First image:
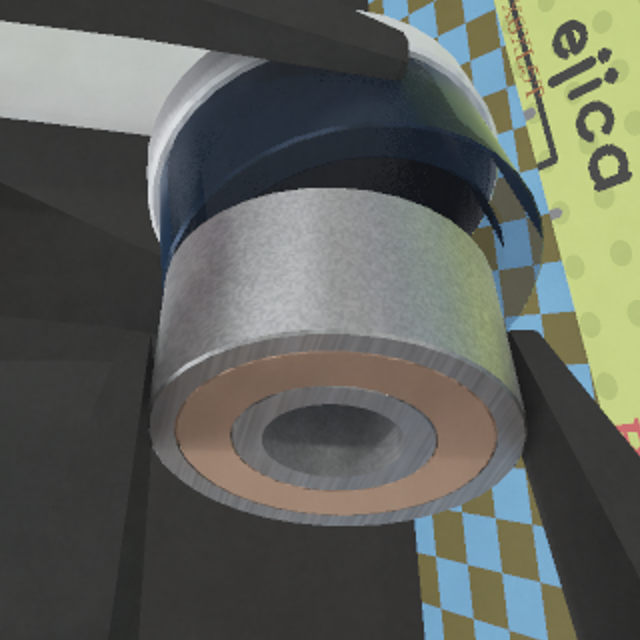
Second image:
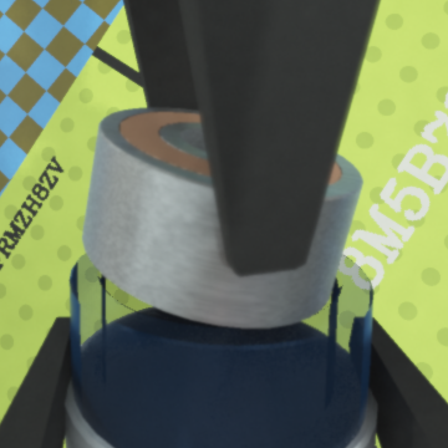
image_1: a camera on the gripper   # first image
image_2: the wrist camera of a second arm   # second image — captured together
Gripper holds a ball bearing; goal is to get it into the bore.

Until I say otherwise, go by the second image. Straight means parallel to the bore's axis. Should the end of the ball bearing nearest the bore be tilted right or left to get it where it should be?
right
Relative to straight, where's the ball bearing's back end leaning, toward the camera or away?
It's leaning toward the camera.
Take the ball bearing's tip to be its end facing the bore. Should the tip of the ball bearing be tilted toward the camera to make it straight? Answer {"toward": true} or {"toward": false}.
{"toward": true}
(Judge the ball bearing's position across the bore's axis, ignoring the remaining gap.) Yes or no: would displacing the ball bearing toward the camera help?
No
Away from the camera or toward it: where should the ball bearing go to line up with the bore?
Away from it
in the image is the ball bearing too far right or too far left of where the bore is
too far left
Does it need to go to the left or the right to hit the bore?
right
